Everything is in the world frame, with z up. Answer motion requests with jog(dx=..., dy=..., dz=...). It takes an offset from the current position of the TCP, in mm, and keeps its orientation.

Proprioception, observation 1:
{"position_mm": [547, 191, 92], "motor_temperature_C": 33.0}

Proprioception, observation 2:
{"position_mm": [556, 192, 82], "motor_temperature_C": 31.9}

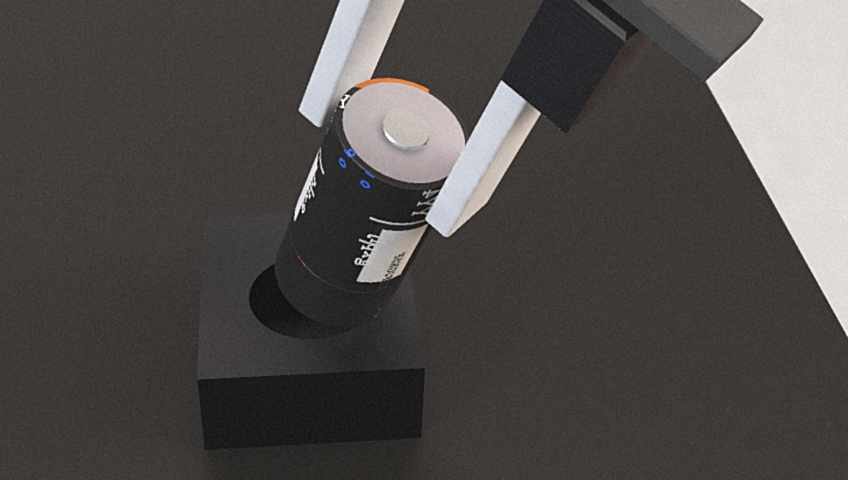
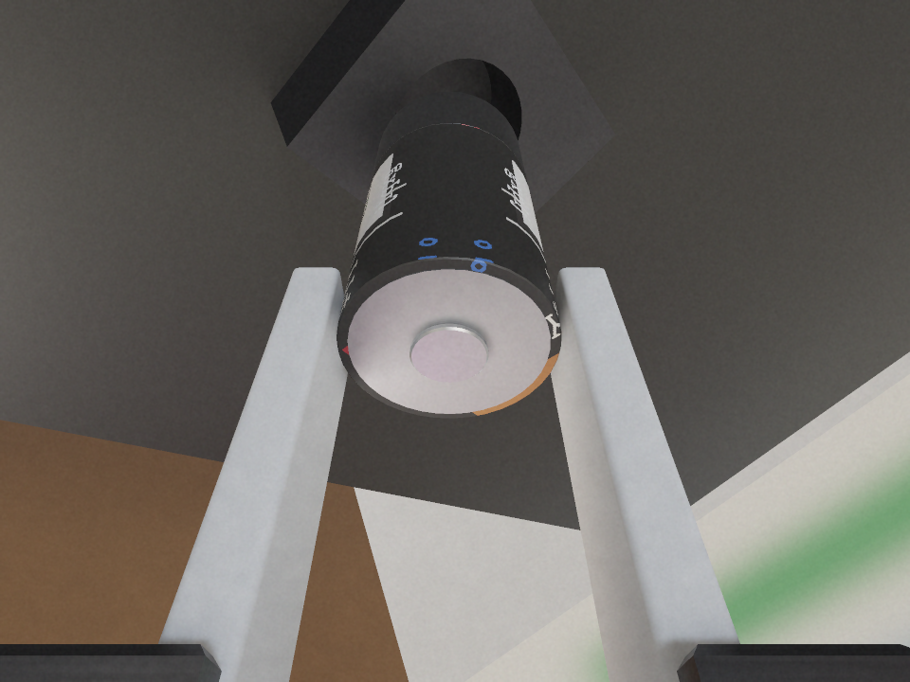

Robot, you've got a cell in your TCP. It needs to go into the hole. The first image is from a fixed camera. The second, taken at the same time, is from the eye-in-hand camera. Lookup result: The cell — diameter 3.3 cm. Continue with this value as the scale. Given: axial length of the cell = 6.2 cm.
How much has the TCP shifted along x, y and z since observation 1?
[9, 1, -10]
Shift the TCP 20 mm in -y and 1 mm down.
jog(dx=0, dy=-20, dz=-1)
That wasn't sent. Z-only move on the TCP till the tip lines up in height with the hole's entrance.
jog(dx=0, dy=0, dz=-9)
